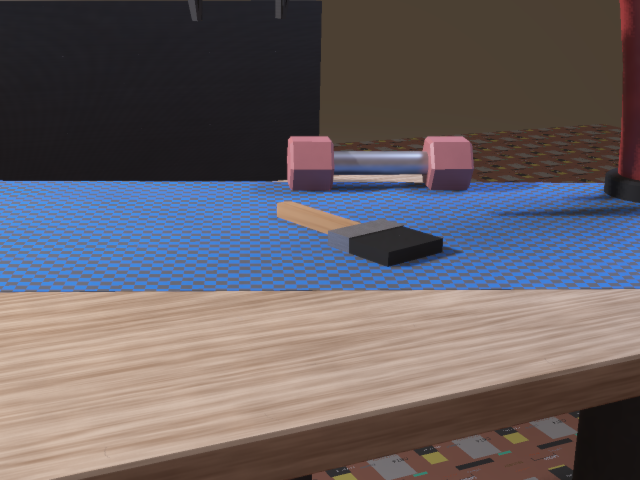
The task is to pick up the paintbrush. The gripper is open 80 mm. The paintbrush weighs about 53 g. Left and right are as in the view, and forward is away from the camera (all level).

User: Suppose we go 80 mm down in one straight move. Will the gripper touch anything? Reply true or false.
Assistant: false
